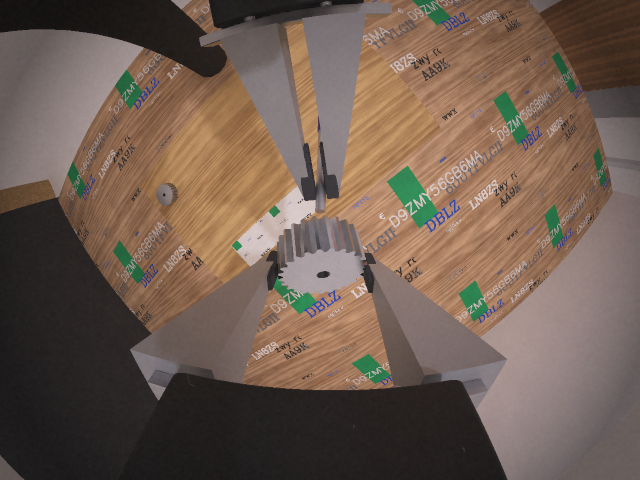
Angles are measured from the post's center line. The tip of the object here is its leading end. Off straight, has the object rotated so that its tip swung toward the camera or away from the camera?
Away from the camera
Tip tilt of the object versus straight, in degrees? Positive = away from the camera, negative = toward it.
+21°
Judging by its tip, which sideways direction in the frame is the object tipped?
Left
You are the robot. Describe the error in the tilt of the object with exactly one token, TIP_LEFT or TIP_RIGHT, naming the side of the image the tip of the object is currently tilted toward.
TIP_LEFT
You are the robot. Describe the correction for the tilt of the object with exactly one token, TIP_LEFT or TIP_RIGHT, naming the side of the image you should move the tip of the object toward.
TIP_RIGHT
